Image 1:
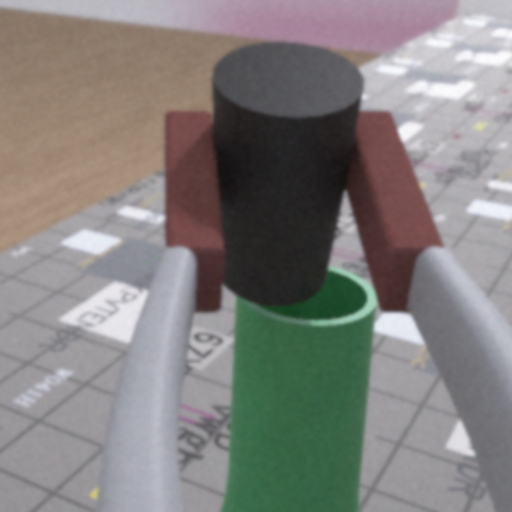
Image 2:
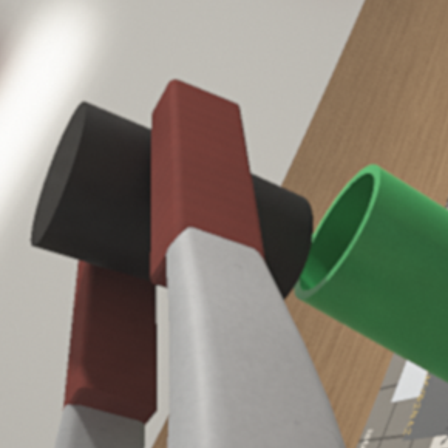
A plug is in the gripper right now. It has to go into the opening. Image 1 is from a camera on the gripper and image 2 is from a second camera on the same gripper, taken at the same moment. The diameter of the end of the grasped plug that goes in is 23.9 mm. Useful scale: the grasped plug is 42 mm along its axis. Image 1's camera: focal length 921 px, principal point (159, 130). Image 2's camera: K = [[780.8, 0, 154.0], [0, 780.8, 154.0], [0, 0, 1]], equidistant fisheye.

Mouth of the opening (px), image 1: (305, 291)
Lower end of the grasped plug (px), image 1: (271, 267)
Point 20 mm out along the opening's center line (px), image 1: (312, 196)
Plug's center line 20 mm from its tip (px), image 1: (278, 184)
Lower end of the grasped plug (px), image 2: (281, 252)
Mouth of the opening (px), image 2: (336, 231)
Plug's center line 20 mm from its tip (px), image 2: (180, 217)
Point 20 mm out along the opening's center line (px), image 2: (240, 175)
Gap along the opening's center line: 0.007 m
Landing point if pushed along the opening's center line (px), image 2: (311, 269)
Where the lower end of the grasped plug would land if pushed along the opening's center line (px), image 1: (269, 298)
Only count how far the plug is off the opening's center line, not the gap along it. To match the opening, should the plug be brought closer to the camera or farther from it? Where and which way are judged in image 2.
Closer
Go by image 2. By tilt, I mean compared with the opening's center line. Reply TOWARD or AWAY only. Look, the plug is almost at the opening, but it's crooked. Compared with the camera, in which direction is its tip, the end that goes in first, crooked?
AWAY
